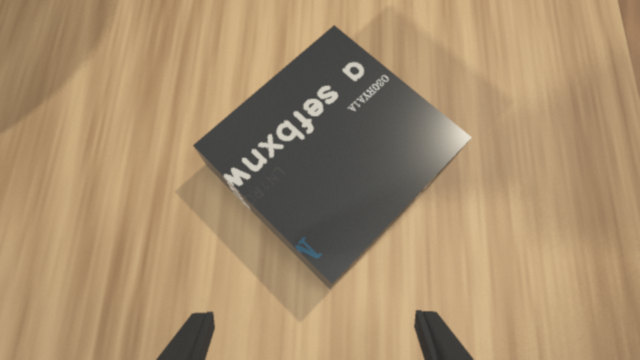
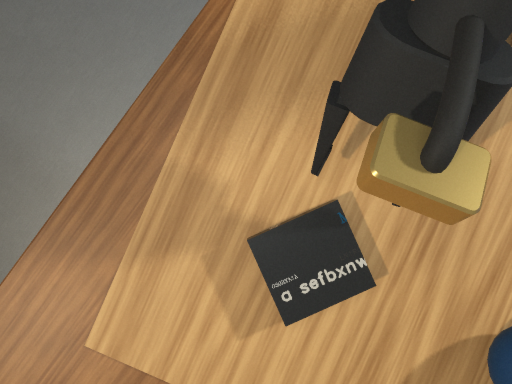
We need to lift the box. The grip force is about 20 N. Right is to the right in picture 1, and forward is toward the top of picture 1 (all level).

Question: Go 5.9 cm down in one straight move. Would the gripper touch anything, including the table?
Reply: Yes.
